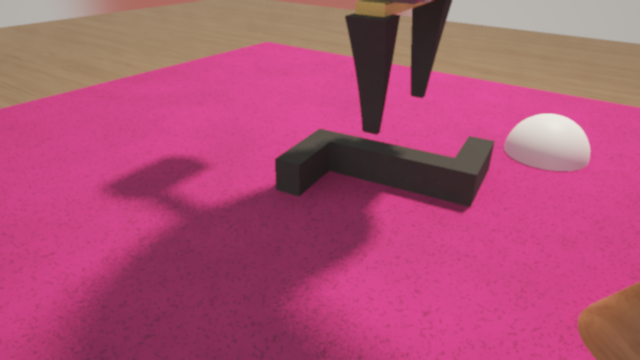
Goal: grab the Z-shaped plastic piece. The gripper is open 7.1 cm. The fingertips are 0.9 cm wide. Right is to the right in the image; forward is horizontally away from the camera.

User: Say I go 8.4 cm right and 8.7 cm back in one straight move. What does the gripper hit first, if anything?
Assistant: Nothing
